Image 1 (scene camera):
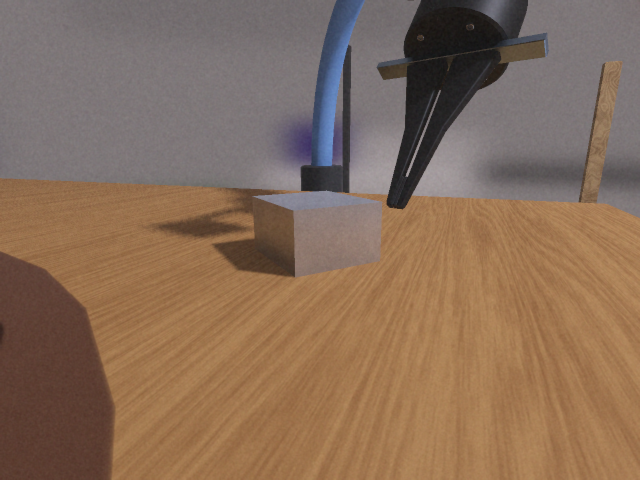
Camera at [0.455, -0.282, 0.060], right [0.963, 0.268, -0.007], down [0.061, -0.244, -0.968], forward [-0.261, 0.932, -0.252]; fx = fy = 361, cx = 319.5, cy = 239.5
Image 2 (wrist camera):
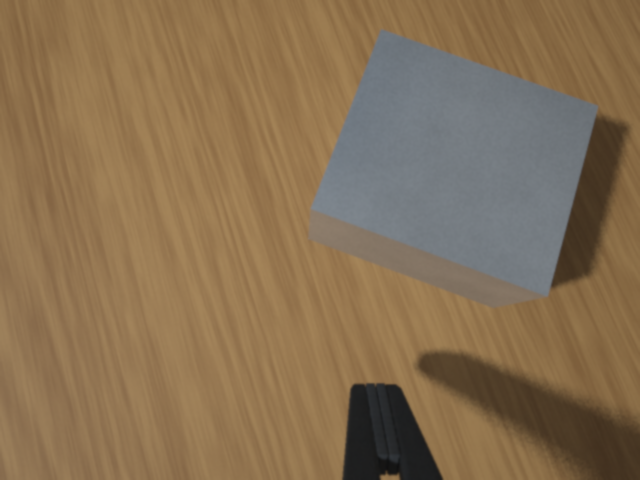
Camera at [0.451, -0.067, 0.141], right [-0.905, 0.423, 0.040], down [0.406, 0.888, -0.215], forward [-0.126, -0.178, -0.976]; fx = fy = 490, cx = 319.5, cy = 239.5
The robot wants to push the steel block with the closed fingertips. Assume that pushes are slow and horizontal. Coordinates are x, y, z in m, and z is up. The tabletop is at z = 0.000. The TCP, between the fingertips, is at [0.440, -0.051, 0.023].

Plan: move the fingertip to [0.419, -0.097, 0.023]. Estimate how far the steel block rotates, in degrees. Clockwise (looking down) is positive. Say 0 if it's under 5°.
19
